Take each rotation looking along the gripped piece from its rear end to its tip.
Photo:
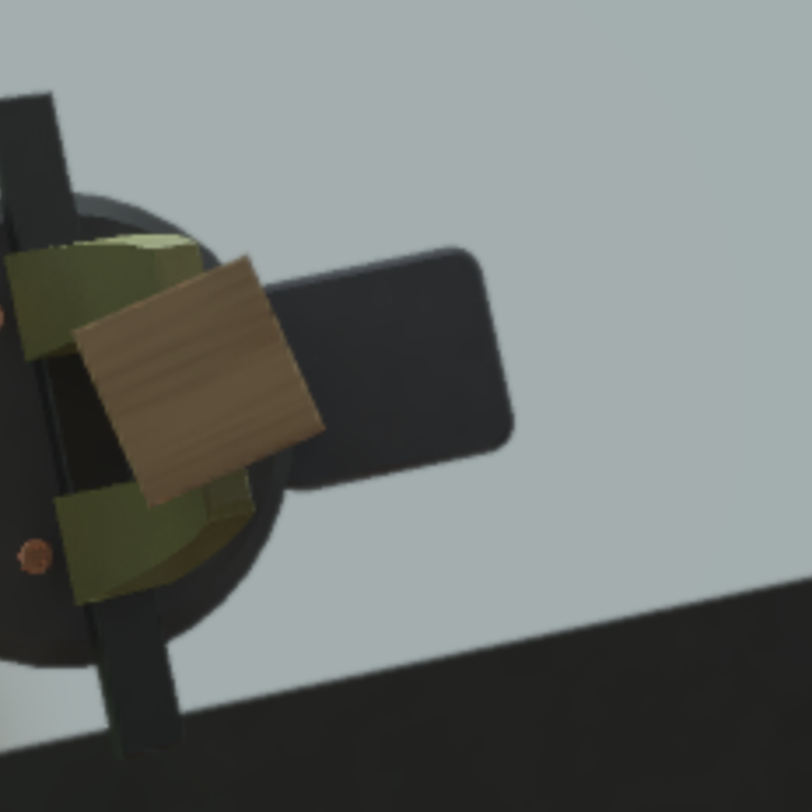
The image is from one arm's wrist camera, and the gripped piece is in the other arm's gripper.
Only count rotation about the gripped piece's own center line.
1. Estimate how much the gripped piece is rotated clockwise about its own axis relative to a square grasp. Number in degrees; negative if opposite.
+12
